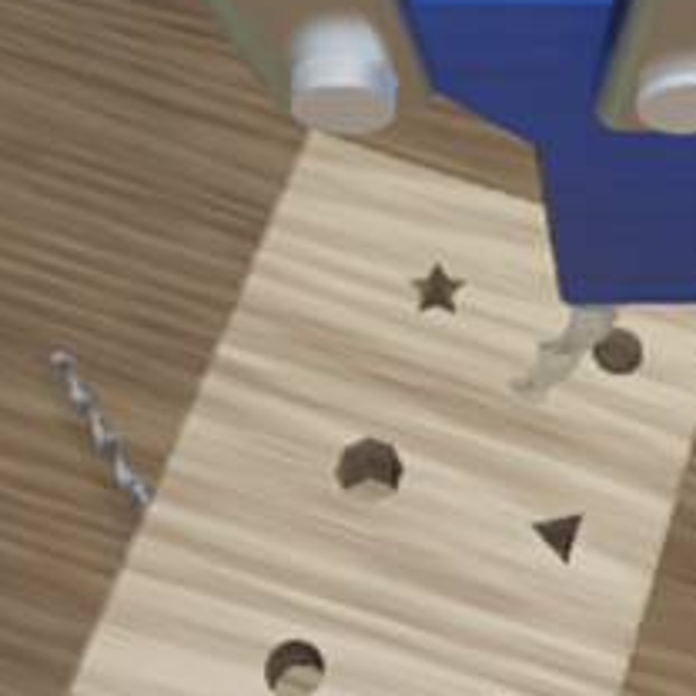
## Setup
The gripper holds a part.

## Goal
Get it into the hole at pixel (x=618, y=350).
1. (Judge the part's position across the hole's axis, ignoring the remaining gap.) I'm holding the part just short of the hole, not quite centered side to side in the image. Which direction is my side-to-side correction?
Rightward.
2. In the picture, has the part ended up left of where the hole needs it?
Yes
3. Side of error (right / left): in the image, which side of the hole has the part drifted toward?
Left
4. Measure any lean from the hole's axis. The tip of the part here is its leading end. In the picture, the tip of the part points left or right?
left
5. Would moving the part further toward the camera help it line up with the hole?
No
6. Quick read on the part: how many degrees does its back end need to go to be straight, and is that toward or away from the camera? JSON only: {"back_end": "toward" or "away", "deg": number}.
{"back_end": "toward", "deg": 4}
